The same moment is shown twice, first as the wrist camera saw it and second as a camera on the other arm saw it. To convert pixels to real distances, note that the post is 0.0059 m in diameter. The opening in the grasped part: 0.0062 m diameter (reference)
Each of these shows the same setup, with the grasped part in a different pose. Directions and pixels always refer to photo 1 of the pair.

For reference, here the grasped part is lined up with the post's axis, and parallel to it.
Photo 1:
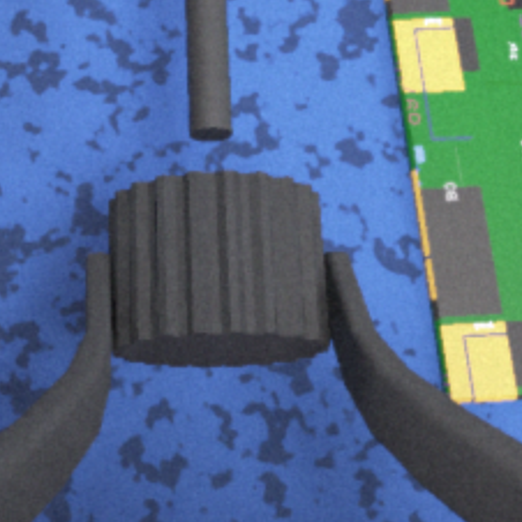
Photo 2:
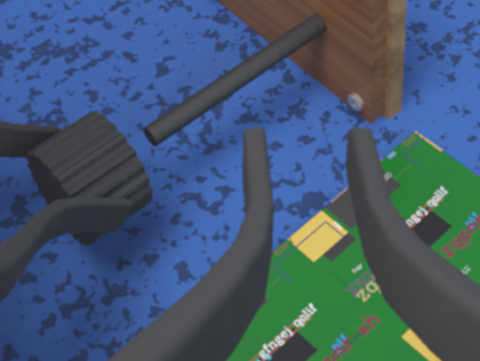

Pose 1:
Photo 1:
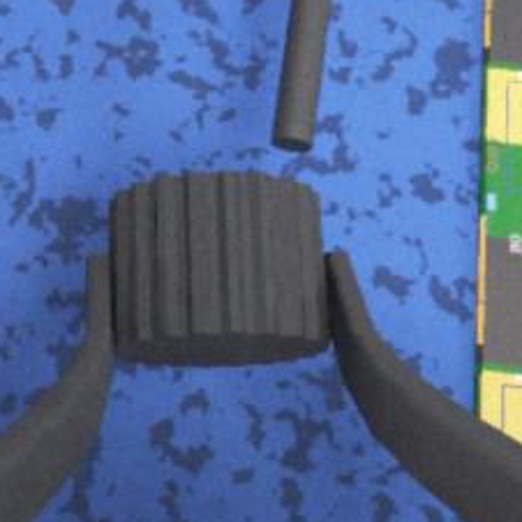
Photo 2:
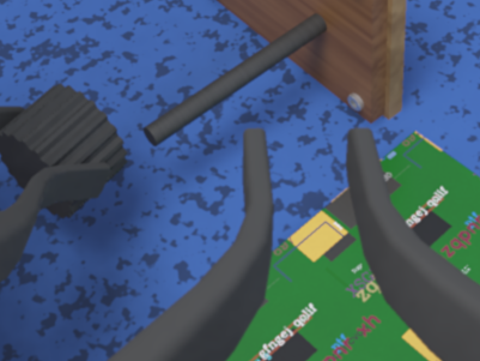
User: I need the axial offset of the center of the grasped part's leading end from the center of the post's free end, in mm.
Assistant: 11.7

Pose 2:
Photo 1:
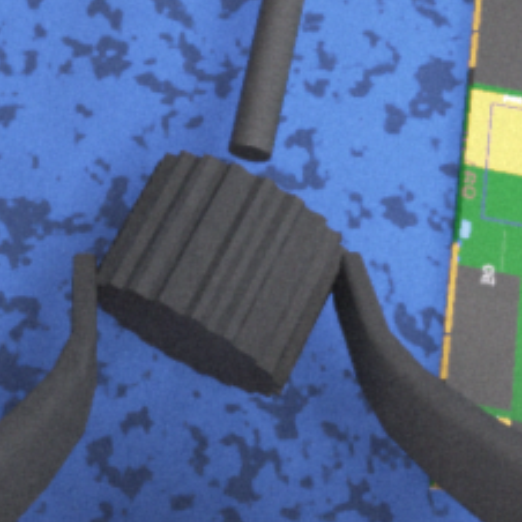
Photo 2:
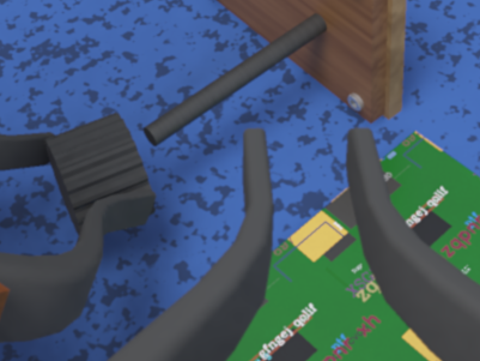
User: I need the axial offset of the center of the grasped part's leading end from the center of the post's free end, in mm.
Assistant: 6.7
